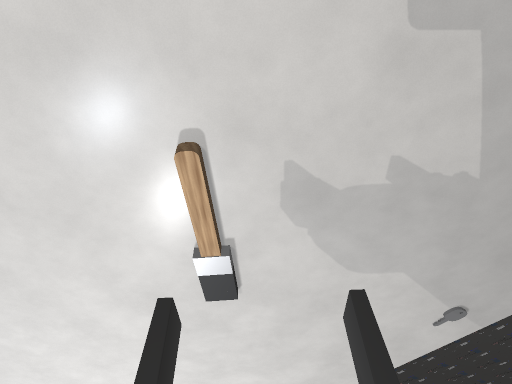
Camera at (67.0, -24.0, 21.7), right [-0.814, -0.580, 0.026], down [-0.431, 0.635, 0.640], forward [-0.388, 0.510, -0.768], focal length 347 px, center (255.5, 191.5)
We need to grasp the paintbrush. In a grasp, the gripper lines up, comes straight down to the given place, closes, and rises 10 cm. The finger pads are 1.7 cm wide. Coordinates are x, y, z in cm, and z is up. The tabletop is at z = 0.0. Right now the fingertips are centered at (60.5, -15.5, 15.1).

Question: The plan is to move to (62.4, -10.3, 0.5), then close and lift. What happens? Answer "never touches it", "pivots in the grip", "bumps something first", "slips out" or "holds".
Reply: holds

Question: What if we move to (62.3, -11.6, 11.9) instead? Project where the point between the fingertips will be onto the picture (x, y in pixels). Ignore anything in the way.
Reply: (177, 272)

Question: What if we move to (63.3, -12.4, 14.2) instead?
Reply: (153, 303)

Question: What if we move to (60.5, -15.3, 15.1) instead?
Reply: (258, 310)
